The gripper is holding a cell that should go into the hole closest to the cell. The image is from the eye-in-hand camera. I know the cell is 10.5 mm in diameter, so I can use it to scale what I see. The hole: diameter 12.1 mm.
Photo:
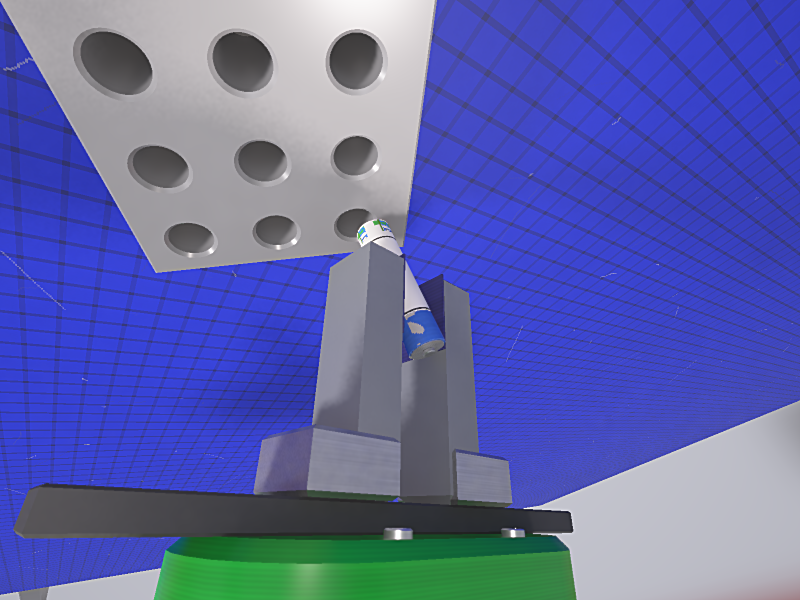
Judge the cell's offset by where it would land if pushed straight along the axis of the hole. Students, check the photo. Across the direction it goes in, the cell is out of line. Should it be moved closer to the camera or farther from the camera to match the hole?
Closer

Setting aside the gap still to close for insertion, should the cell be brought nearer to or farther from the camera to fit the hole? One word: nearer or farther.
nearer

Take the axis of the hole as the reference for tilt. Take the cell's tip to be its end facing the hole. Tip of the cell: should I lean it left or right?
Right.

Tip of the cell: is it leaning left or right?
Left.

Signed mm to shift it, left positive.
4.6 mm

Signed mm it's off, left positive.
-4.6 mm

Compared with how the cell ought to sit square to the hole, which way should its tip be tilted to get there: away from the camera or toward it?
Away from the camera

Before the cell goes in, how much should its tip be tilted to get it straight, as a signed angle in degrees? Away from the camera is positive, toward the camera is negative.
+5.7°
